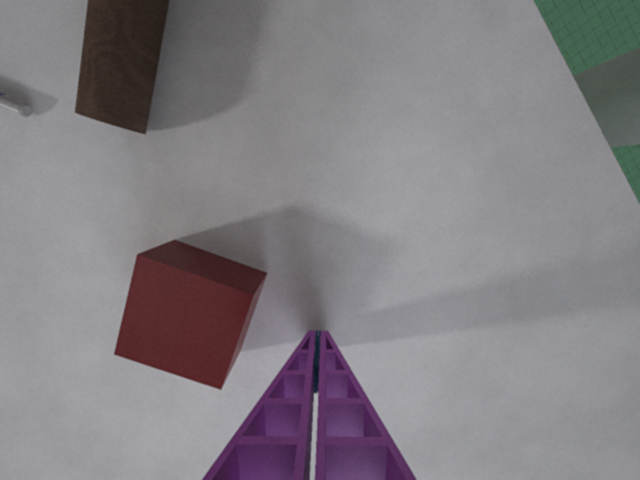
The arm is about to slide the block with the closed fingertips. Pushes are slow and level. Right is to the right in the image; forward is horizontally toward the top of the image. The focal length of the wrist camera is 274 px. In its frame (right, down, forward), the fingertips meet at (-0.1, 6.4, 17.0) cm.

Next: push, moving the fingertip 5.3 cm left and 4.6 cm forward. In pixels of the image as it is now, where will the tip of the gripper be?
(228, 270)

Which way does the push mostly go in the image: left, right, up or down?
left

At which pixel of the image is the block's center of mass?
(196, 310)

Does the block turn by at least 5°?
Yes.
